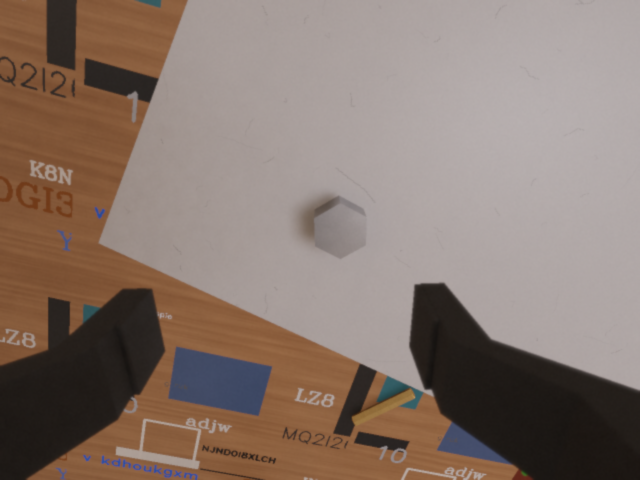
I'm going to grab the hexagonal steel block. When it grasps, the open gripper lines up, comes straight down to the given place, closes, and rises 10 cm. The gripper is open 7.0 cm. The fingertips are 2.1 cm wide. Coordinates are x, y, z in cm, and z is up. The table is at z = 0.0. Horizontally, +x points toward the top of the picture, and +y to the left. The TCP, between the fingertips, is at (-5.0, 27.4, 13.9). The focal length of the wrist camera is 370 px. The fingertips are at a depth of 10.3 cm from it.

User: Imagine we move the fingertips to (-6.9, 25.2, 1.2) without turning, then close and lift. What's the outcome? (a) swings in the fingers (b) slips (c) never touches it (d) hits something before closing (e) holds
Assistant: e

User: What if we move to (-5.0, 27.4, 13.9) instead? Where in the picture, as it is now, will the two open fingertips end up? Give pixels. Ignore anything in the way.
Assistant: (159, 318) and (411, 314)

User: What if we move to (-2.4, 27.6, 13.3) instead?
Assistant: (147, 221) and (409, 217)
